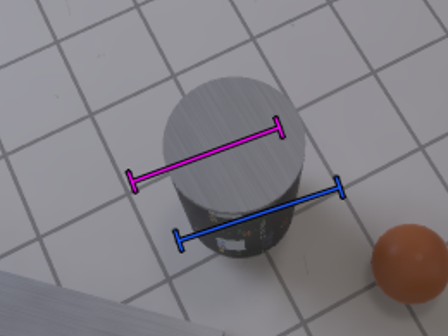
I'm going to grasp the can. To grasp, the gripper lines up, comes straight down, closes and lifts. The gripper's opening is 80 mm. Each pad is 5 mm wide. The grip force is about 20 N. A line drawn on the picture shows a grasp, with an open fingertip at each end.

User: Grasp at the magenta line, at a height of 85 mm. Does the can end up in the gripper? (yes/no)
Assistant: no
